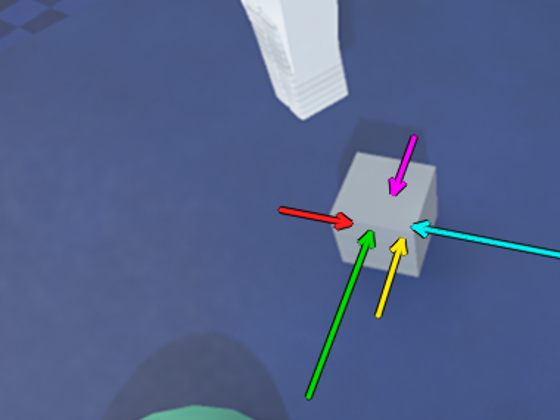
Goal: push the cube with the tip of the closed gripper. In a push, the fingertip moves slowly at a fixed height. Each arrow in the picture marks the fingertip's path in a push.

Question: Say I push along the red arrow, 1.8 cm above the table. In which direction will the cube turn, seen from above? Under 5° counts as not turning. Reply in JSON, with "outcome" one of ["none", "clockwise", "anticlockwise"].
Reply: {"outcome": "anticlockwise"}
